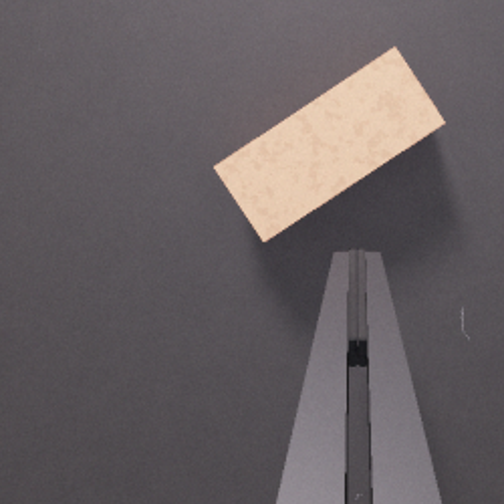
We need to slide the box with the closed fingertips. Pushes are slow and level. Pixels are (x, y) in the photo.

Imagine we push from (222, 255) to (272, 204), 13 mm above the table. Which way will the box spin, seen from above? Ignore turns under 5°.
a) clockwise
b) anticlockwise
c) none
c
